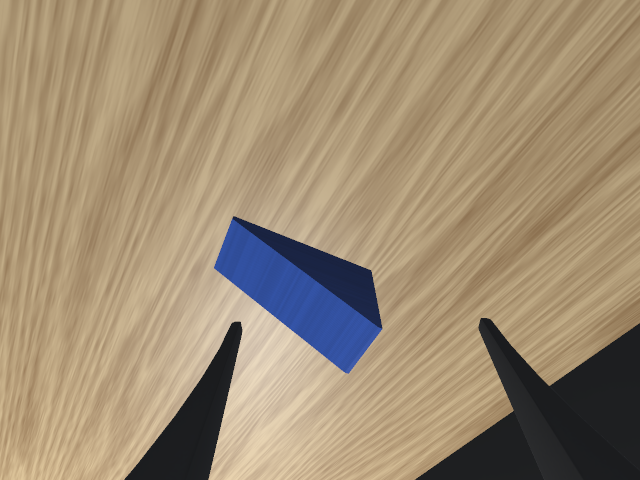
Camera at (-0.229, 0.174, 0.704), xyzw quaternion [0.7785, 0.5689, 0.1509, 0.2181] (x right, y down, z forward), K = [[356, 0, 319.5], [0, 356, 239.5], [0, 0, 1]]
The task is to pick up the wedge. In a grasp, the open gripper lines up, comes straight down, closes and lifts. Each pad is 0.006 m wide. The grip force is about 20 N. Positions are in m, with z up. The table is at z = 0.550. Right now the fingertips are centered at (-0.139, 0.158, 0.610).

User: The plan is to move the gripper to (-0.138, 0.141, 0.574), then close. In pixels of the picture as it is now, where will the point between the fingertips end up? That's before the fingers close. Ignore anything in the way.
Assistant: (317, 276)

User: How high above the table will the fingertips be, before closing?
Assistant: 0.024 m

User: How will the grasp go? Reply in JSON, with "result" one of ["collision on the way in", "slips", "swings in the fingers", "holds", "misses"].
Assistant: {"result": "slips"}
